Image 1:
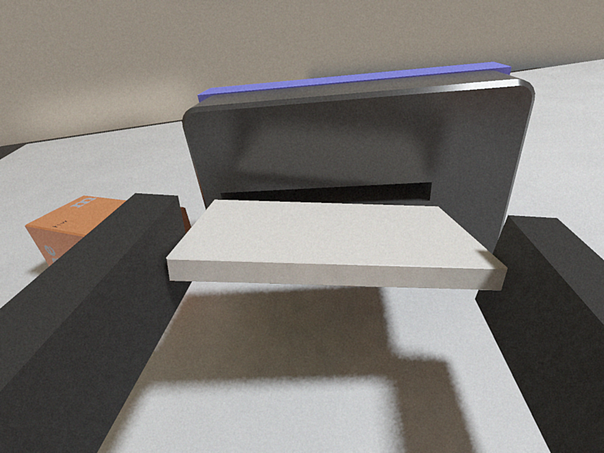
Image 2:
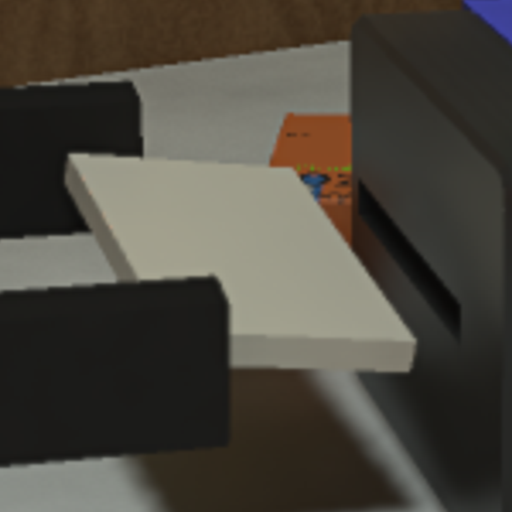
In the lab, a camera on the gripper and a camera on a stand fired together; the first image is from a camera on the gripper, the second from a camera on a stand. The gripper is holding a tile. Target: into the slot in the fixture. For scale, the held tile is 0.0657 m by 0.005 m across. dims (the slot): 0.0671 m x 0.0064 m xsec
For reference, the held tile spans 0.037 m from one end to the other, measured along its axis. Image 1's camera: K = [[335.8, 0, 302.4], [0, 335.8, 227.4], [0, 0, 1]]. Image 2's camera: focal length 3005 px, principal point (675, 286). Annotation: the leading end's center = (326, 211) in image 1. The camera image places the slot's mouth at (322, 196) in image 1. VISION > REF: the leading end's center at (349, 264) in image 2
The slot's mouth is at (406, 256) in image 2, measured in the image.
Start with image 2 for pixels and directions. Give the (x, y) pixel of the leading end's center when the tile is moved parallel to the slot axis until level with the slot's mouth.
(408, 260)
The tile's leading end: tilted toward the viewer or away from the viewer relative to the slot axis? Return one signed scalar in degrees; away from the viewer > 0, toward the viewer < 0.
8.0
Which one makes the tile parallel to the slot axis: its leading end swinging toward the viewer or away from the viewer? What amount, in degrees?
toward, 8.0°
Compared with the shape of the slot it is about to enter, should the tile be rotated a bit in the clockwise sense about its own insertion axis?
No
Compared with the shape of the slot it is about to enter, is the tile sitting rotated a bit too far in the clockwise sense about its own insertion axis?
Yes
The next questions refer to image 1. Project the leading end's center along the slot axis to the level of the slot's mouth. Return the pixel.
(326, 196)
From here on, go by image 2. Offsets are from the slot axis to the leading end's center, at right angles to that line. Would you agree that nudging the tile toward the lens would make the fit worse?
Yes
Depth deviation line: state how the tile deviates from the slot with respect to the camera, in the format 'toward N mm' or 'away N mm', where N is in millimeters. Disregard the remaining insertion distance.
toward 1.2 mm
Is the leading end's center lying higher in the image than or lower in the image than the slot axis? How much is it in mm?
lower, 0.5 mm
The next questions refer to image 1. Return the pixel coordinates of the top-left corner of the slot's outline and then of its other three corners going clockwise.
(220, 192), (432, 181), (429, 200), (224, 210)
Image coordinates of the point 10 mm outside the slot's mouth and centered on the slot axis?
(321, 211)
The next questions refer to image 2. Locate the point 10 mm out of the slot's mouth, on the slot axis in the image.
(343, 261)
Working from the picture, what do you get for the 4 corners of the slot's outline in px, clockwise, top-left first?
(358, 177), (460, 304), (460, 346), (358, 214)
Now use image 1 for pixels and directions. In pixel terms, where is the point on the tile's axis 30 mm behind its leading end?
(333, 257)
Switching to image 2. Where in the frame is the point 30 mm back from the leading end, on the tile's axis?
(160, 254)
